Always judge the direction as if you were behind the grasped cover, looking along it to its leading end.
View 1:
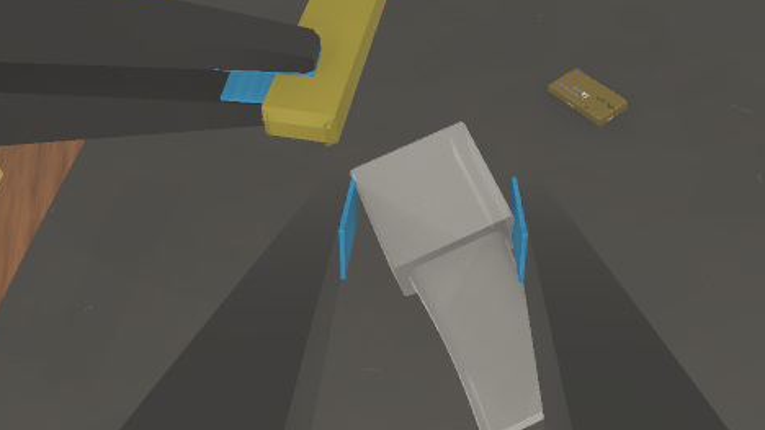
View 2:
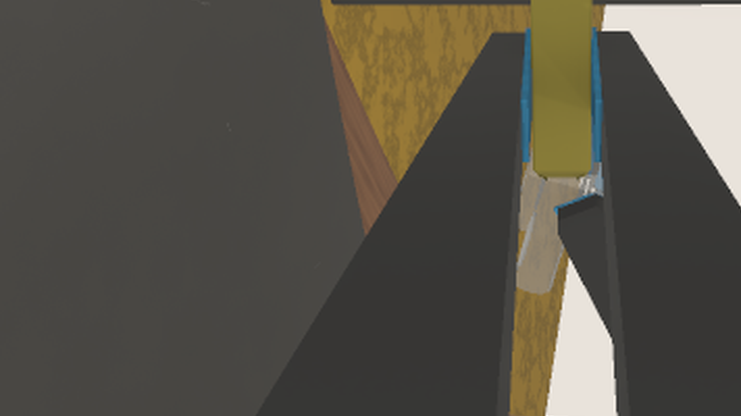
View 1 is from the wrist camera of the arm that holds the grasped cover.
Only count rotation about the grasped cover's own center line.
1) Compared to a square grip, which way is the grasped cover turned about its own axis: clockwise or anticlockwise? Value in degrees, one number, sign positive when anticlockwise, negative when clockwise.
8.6

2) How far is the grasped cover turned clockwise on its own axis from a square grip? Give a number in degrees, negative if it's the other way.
-8.6
